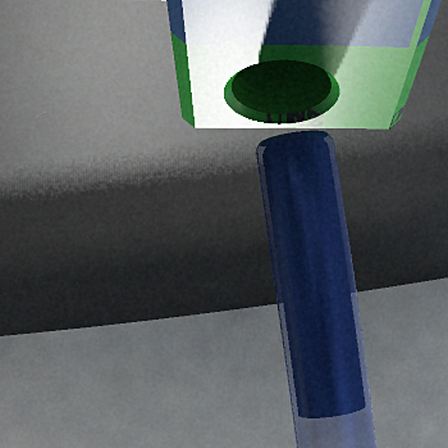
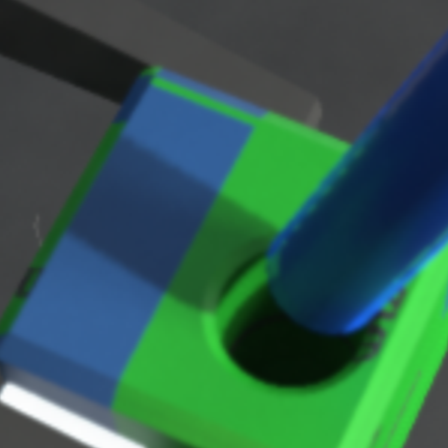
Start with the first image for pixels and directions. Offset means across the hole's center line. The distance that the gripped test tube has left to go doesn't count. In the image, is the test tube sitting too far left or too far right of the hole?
Right
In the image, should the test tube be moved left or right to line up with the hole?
Left
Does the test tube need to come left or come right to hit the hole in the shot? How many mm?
Left, 2 mm
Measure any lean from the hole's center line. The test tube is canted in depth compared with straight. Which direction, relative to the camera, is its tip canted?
Toward the camera
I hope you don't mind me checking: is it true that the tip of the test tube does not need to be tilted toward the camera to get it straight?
Yes
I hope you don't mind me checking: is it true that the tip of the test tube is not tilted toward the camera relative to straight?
No
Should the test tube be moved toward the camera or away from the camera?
toward the camera
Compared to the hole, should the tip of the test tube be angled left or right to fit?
Right.
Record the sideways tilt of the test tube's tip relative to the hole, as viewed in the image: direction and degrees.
Left, 7°
